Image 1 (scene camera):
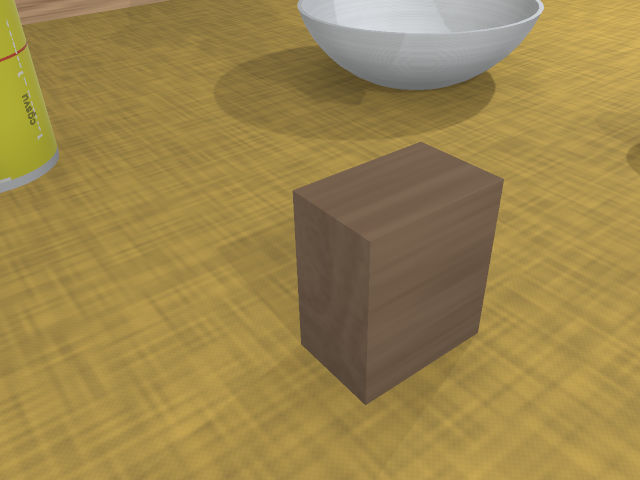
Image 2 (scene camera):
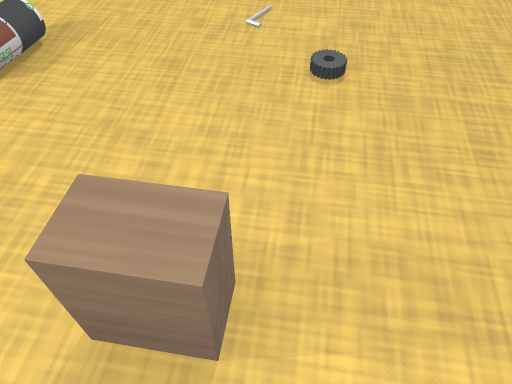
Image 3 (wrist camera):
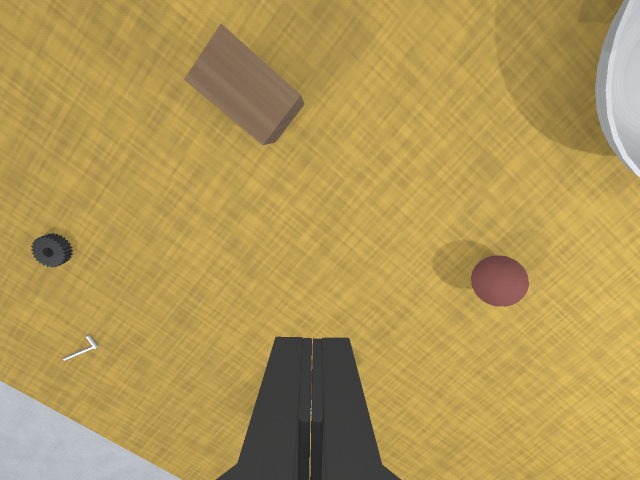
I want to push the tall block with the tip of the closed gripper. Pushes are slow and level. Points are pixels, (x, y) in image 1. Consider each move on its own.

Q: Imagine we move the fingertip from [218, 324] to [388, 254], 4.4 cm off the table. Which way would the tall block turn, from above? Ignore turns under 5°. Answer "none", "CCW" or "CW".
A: CCW

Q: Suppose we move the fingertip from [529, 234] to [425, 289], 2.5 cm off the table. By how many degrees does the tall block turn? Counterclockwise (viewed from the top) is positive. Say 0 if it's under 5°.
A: -46
